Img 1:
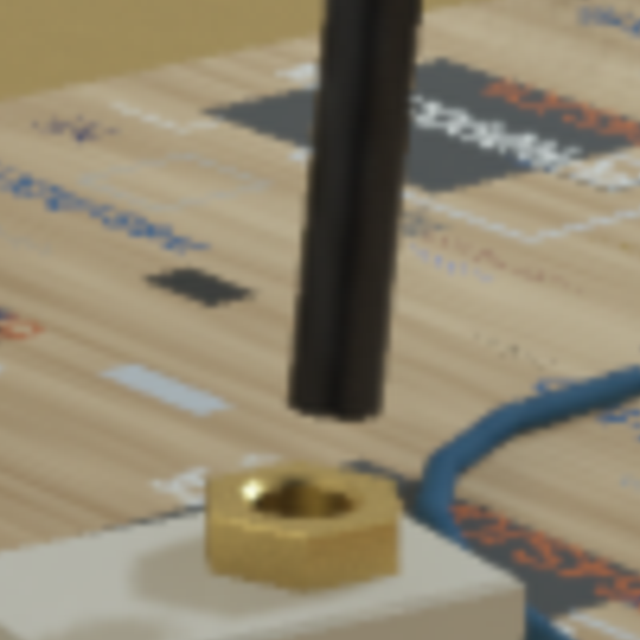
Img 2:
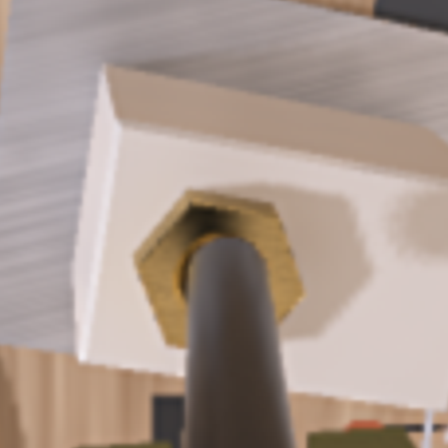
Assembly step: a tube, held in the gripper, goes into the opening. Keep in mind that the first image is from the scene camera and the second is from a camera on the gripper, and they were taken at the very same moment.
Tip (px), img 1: [334, 407]
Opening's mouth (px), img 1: [303, 497]
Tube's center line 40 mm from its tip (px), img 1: [365, 87]
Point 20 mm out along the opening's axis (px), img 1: [306, 343]
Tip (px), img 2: [228, 277]
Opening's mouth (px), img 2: [222, 282]
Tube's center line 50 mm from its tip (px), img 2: [237, 412]
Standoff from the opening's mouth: 0.0128 m
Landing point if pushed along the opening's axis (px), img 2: [218, 252]
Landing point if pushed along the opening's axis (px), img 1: [332, 506]
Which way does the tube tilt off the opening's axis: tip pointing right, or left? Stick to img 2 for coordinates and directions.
Right
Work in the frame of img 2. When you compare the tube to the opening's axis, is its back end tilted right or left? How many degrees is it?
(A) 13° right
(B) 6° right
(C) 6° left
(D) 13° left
C
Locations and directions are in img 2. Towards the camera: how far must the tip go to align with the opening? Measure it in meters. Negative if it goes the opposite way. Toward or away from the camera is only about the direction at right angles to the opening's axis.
-0.0045
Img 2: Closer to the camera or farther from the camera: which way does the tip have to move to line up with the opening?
Farther
